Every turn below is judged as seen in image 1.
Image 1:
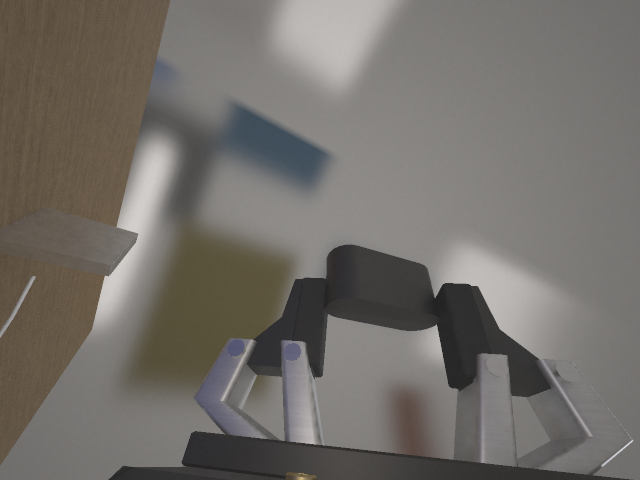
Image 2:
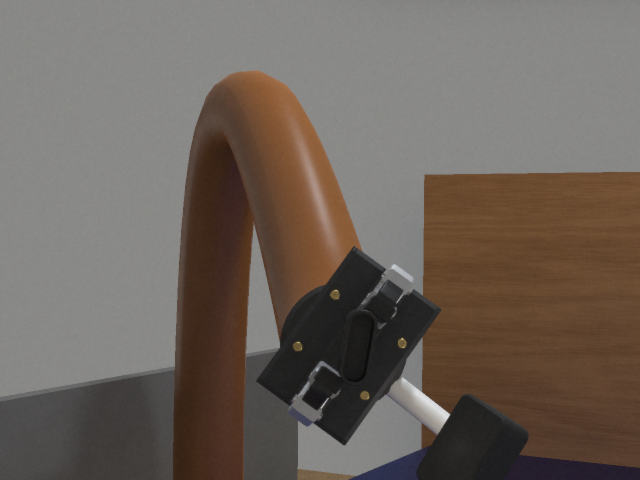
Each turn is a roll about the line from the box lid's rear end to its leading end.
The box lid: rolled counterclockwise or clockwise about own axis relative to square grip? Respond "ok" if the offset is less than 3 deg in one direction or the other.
clockwise

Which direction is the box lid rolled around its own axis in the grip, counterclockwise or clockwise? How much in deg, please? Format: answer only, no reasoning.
clockwise, 26 deg

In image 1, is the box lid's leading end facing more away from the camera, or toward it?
away
